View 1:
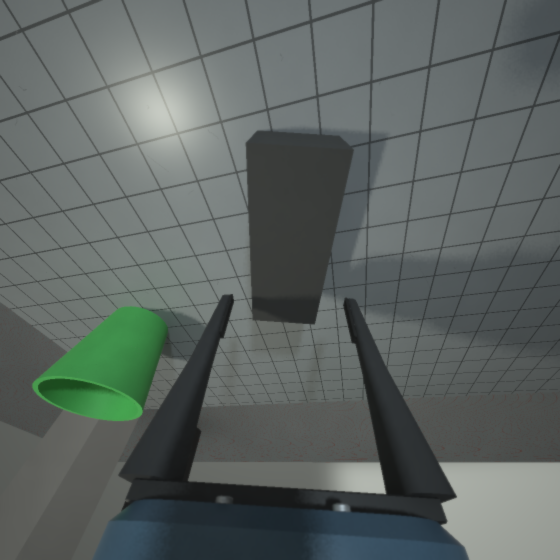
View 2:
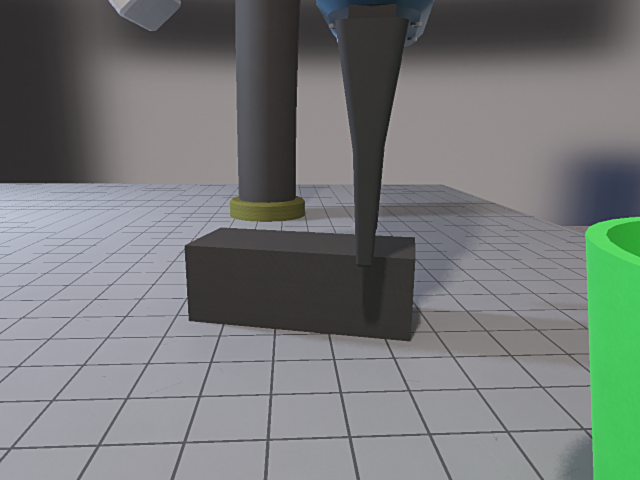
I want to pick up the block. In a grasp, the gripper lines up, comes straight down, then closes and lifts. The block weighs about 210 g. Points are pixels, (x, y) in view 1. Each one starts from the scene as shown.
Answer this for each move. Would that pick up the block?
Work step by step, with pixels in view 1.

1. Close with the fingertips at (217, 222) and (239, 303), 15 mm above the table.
Way in: clear.
Between the pads: nothing. They close 13 mm to the side of it.
Answer: No

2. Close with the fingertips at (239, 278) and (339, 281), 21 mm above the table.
Way in: clear.
The fingers overlap it by 21 mm from their tips.
Width at the pads: 46 mm
Once gripped, the pads press on it head-on.
Weight: about 210 g
Center of mass: (290, 240), 35 mm horizontally from the middle of where it's gripped
The pads can hold that.
Answer: Yes

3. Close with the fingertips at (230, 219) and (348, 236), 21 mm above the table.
Way in: clear.
The fingers overlap it by 21 mm from their tips.
Width at the pads: 47 mm
Once gripped, the pads press on it about 5° from head-on.
Weight: about 210 g
Center of mass: (290, 240), 9 mm horizontally from the middle of where it's gripped
The pads can hold that.
Answer: Yes

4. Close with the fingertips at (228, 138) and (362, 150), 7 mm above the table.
Way in: clear.
The fingers overlap it by 34 mm from their tips.
Width at the pads: 47 mm
Once gripped, the pads press on it head-on.
Weight: about 210 g
Center of mass: (290, 240), 54 mm horizontally from the middle of where it's gripped
The pads can hold that.
Answer: Yes

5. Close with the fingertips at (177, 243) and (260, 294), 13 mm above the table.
Way in: a finger hits the block at (256, 320).
Answer: No

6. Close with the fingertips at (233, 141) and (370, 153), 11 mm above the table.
Way in: clear.
The fingers overlap it by 31 mm from their tips.
Width at the pads: 46 mm
Once gripped, the pads press on it head-on.
Weight: about 210 g
Center of mass: (290, 240), 53 mm horizontally from the middle of where it's gripped
The pads can hold that.
Answer: Yes
